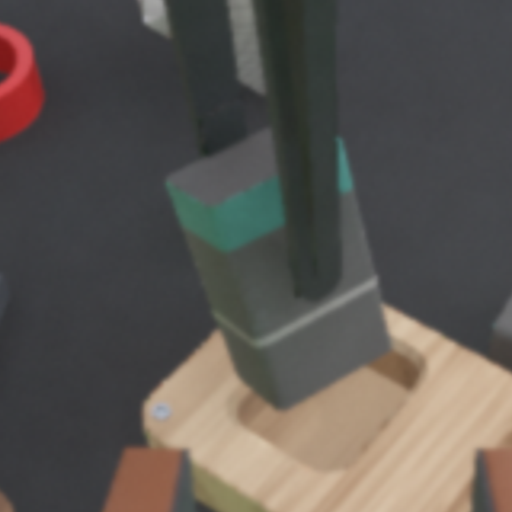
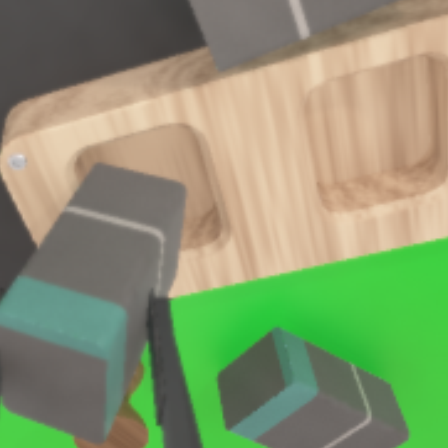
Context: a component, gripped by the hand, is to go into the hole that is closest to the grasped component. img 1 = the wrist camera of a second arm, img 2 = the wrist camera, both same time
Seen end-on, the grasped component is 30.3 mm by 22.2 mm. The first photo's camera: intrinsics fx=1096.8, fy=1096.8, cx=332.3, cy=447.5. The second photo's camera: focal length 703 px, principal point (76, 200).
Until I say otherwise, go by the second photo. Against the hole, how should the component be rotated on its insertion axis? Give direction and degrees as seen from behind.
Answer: Anticlockwise 19°
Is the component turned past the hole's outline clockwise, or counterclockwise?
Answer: clockwise
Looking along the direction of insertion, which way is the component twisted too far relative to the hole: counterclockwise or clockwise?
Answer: clockwise
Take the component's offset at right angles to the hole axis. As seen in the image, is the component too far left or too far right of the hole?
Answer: Too far left
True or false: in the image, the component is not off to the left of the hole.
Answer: False
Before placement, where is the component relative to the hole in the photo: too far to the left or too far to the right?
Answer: It's too far to the left.
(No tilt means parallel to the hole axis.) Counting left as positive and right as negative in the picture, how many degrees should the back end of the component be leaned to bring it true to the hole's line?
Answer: -22°
